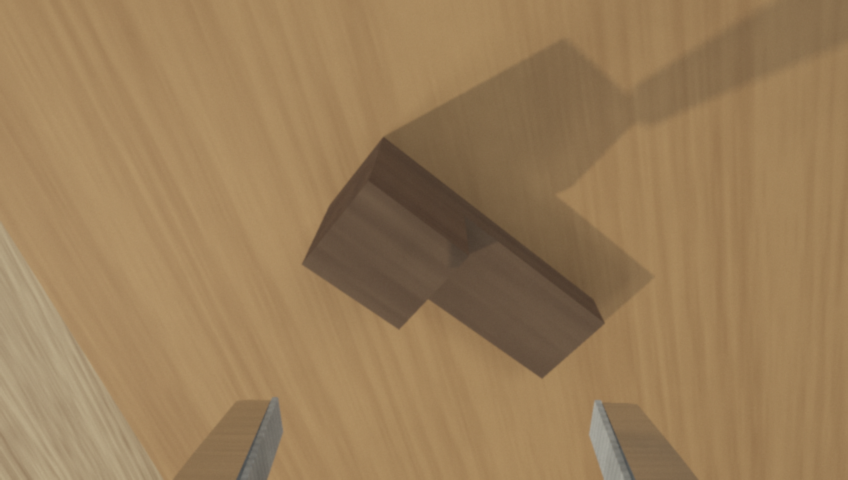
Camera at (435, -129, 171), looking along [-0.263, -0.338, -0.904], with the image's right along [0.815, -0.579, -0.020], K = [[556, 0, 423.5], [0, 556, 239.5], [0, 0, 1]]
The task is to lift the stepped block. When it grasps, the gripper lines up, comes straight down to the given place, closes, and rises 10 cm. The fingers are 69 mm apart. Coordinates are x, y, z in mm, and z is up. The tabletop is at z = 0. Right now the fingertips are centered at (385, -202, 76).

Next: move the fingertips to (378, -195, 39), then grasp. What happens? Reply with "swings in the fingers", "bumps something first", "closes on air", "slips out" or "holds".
slips out

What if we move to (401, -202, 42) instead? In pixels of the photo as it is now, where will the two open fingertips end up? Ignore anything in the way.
(359, 297) and (615, 298)

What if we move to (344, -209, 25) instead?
(242, 370) and (451, 372)

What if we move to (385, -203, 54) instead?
(307, 356) and (572, 358)

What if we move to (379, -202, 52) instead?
(289, 356) and (549, 358)

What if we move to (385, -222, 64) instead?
(346, 429) and (617, 432)

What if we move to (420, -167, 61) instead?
(313, 186) and (644, 186)
